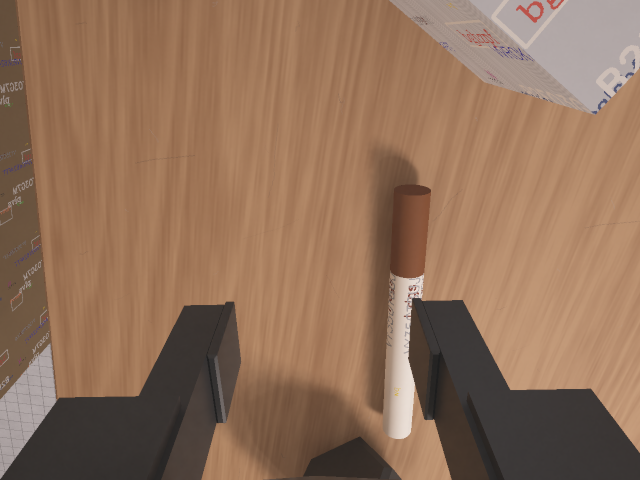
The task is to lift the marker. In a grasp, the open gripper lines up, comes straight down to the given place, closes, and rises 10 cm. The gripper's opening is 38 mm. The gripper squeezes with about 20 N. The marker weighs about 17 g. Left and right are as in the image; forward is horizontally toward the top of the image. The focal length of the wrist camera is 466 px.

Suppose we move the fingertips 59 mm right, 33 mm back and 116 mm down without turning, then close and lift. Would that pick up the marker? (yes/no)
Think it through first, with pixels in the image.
Open fingertips: [405, 248] and [485, 246]
Their height above the table: 4 mm
Way in: a finger hits the marker at [408, 274].
Answer: no

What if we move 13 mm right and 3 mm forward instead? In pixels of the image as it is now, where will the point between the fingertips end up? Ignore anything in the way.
[383, 320]

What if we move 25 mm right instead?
[434, 330]
